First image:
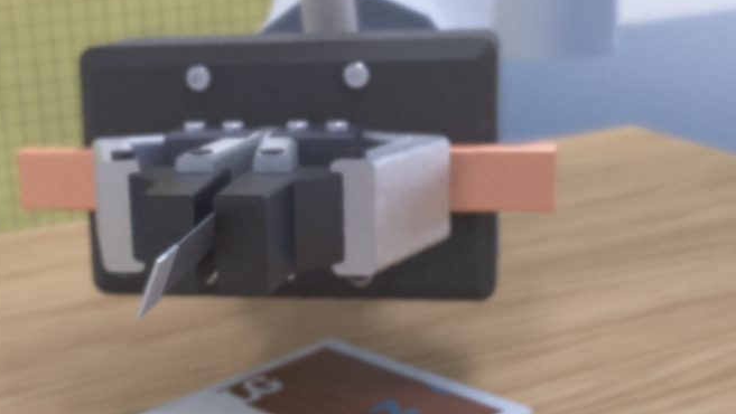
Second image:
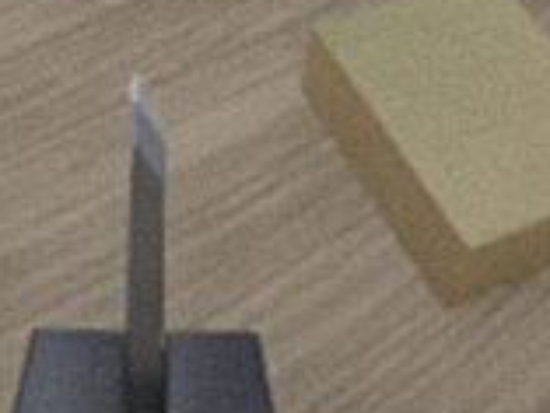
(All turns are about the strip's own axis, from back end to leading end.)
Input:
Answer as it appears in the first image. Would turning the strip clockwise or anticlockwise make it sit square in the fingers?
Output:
Anticlockwise
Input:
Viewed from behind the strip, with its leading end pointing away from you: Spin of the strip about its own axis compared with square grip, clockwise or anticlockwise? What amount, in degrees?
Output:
Anticlockwise, 22.6 degrees
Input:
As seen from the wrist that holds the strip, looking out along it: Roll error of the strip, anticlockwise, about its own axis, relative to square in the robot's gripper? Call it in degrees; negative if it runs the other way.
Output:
22.6
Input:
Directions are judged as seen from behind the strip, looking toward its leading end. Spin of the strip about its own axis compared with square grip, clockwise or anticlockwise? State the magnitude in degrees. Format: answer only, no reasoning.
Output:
Anticlockwise, 22.6 degrees
